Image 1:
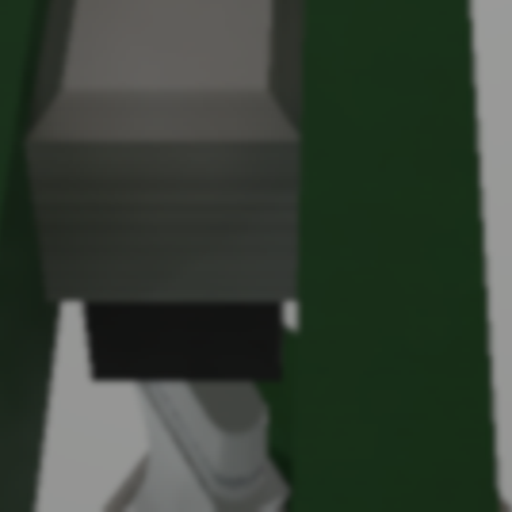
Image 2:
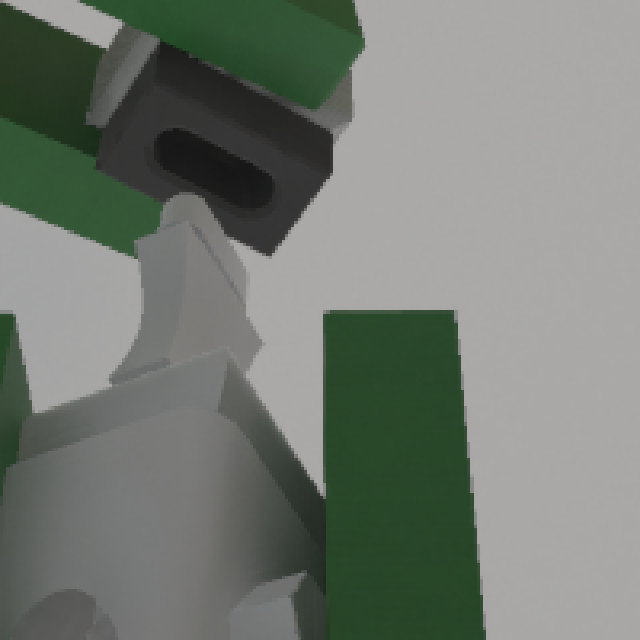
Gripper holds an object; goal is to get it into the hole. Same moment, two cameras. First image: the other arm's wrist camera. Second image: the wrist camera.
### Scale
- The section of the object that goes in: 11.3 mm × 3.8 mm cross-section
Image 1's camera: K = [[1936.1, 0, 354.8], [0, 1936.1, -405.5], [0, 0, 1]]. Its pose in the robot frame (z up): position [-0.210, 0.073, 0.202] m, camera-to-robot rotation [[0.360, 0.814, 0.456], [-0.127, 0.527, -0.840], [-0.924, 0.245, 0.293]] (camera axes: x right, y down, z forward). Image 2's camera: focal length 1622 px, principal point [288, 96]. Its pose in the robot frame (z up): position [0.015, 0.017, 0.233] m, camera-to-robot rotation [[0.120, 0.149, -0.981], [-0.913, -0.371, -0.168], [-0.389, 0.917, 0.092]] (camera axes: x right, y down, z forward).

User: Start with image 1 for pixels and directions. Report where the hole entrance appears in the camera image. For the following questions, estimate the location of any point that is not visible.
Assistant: [197, 251]
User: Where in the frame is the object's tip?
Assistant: [207, 365]
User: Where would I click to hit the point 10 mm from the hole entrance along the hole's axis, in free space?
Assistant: [204, 352]
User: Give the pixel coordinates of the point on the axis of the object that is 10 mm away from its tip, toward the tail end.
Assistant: [206, 456]
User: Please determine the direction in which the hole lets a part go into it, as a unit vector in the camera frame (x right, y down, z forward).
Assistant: [0.00, -0.84, -0.55]
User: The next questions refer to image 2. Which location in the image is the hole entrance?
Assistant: [213, 173]
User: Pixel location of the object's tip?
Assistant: [207, 242]
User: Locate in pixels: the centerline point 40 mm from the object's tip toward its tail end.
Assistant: [157, 627]
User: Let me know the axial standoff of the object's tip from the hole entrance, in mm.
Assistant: 11.2 mm
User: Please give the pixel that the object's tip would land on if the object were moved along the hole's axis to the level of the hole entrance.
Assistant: [213, 172]
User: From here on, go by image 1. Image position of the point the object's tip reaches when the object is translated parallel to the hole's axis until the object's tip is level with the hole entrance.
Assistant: [199, 251]
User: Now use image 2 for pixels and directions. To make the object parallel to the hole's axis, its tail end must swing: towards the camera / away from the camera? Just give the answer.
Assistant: Towards
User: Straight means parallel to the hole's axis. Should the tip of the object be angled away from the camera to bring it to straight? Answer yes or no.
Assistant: yes
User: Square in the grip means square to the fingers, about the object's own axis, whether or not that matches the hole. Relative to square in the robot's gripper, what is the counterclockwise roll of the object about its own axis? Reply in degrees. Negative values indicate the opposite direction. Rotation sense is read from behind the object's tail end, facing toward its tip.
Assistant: +25
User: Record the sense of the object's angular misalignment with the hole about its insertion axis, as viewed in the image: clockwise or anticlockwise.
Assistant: clockwise
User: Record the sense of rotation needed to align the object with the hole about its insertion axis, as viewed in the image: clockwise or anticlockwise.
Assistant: anticlockwise
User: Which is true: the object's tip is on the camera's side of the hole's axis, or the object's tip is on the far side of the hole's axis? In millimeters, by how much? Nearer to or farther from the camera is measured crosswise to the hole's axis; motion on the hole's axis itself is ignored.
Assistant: Camera's side, 0.1 mm
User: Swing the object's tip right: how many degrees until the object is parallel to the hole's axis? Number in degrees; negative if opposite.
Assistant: -1
